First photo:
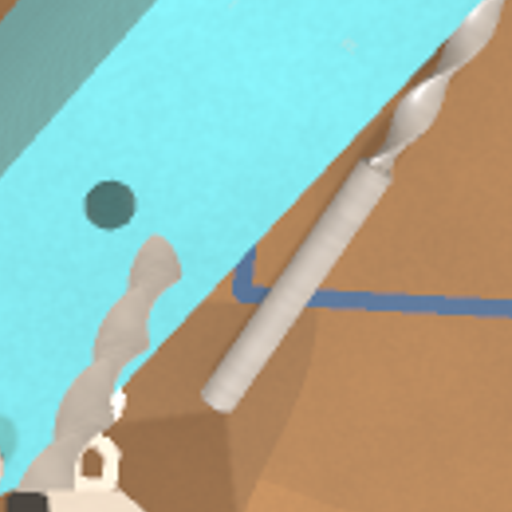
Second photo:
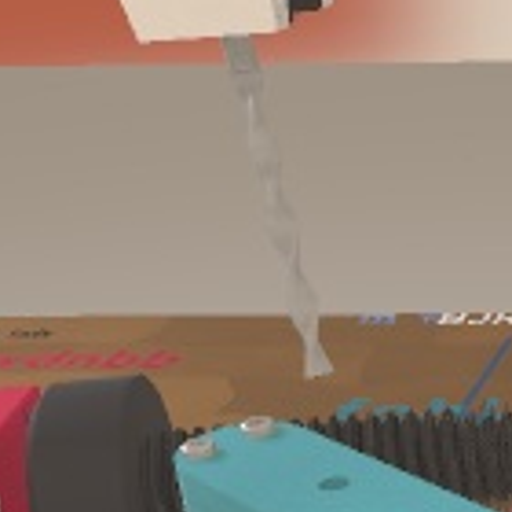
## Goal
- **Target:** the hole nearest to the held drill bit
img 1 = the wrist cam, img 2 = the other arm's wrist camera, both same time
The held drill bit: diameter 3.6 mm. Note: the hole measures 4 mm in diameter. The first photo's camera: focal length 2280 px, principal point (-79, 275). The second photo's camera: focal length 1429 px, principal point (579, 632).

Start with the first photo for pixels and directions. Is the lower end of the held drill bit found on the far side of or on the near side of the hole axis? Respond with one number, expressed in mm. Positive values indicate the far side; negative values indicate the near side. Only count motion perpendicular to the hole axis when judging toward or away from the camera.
-1
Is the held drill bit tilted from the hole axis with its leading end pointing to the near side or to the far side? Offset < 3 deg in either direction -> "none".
Near side
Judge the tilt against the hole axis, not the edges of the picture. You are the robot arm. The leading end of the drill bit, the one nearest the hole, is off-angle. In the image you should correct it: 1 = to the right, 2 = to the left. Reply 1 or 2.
2
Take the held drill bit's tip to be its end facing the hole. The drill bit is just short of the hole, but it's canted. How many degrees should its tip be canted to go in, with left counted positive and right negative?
+22°
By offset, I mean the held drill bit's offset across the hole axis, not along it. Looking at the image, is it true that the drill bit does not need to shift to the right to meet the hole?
Yes
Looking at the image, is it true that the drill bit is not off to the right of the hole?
No
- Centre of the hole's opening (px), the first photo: (110, 205)
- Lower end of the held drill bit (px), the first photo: (165, 254)
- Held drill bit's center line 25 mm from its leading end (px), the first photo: (64, 459)
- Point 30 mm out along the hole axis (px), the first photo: (146, 354)
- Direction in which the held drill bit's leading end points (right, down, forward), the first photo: [0.33, -0.51, 0.79]
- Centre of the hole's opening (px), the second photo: (334, 483)
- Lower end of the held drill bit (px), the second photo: (320, 375)
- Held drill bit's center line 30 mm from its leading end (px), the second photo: (255, 115)
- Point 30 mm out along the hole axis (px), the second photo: (293, 244)
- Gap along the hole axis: 15 mm
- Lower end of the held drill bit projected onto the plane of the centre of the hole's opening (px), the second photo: (340, 492)
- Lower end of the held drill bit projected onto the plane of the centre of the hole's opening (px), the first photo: (145, 186)
